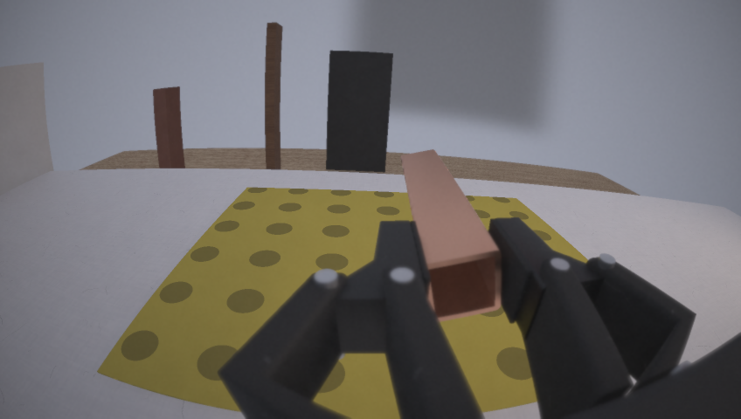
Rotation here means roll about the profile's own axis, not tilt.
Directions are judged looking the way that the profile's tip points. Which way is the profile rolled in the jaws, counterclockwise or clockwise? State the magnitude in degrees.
Counterclockwise, 11 degrees
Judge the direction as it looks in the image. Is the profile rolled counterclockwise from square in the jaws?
Yes
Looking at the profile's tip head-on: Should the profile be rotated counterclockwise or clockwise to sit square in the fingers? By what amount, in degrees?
Counterclockwise, 11 degrees
